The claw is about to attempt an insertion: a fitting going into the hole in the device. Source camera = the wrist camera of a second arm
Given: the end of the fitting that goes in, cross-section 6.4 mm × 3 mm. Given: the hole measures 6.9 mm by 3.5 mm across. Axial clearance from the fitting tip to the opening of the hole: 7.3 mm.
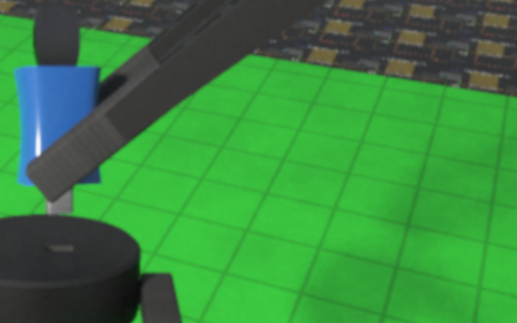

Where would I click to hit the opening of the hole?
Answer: (59, 248)
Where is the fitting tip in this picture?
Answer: (59, 213)
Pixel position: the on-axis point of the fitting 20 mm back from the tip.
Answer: (58, 127)
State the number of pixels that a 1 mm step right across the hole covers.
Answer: 4.2
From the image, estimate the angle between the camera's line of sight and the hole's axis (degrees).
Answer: 69.1
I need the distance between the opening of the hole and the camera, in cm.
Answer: 18.1 cm
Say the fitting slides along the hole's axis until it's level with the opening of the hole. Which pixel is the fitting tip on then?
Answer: (59, 242)
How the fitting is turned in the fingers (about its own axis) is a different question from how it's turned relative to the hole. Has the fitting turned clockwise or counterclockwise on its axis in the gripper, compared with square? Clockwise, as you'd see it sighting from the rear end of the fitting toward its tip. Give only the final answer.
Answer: counterclockwise
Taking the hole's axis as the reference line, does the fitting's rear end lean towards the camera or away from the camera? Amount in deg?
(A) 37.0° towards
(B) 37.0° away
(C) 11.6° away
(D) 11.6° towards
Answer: C
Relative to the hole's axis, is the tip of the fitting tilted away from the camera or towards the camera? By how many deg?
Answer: 11.6° towards
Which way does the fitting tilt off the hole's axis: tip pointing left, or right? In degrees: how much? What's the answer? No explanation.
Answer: 0.8° right
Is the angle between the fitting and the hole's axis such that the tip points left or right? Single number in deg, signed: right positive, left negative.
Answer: 0.8
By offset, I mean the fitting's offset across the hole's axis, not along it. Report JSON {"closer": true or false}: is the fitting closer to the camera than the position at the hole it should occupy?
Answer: {"closer": false}
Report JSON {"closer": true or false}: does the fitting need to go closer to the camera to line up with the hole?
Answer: {"closer": true}
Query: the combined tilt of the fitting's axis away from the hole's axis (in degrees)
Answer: 11.6
